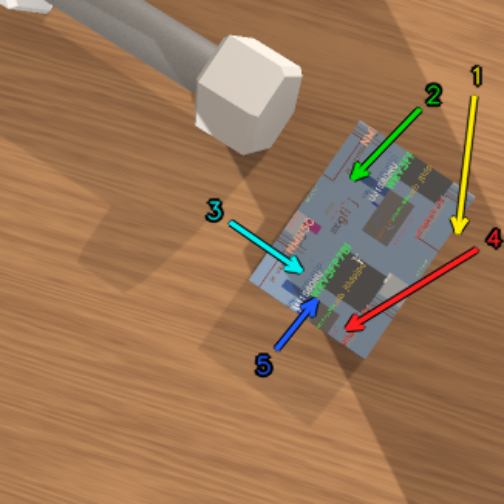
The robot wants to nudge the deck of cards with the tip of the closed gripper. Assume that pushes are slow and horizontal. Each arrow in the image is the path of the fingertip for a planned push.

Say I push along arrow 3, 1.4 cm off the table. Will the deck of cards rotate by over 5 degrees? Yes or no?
Yes
